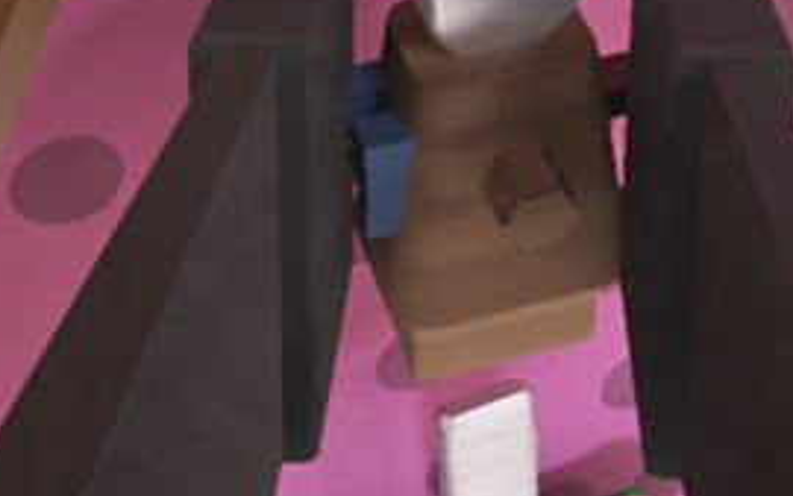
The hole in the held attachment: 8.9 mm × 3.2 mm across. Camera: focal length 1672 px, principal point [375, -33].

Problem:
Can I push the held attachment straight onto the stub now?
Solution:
No. Tilt the held attachment's rear end 2° to the left, pivoting on its leading end. Turn it 5° anticlockwise, as seen from its rear end. Move the held attachment 0.0007 m to the left and 0.0015 m away from the viewer. Then push it straight on.
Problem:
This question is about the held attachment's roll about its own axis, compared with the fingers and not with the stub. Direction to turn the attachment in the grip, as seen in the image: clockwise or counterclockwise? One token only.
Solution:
clockwise
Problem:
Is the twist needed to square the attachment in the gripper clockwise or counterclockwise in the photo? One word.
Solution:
clockwise
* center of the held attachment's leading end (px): [489, 320]
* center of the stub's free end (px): [484, 398]
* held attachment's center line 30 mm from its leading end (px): [490, 17]
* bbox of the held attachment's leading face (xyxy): [383, 259, 597, 387]
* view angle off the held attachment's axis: 40°
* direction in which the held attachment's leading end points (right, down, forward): [0.04, 0.79, 0.61]
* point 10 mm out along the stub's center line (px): [479, 318]
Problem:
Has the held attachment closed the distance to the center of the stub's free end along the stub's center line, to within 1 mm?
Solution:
no
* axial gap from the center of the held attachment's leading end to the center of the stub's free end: 0.0115 m
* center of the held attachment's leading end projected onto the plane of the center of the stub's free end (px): [494, 413]
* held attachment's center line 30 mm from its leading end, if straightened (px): [472, 20]
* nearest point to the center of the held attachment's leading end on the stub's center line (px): [478, 305]
